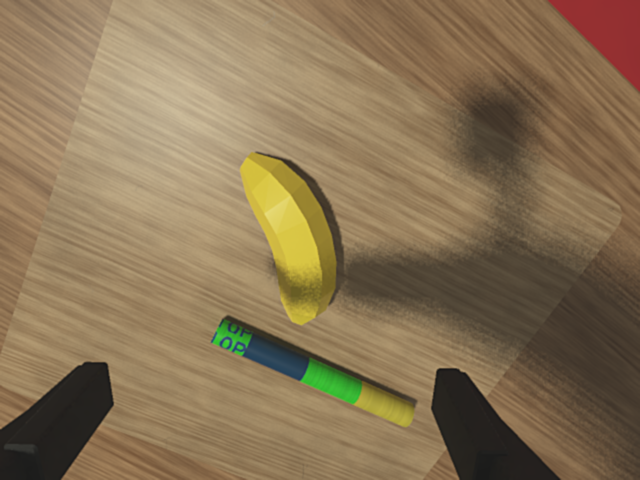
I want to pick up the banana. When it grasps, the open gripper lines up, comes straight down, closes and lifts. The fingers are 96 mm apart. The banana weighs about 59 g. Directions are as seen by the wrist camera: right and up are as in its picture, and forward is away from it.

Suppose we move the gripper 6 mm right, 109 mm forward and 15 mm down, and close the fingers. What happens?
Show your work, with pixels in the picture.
Open fingertips: (224, 338) and (388, 341)
Their height above the table: 22 mm
Way in: clear.
Between the pads: nothing. They close 8 mm short of it.
Answer: The fingers miss it, and close on air.

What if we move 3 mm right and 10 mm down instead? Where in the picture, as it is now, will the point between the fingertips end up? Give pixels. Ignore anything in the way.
(284, 419)

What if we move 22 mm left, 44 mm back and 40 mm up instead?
(126, 262)
